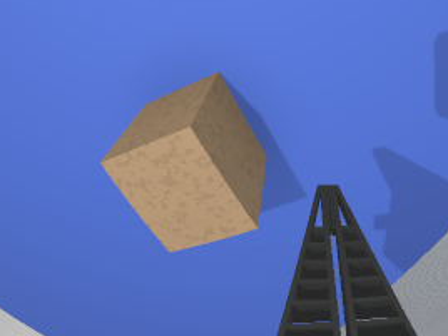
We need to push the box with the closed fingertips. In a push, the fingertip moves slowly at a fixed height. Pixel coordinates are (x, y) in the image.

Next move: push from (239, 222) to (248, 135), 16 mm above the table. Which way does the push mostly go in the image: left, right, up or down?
up

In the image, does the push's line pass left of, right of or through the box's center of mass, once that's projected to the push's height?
Right of it

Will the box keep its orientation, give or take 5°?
No
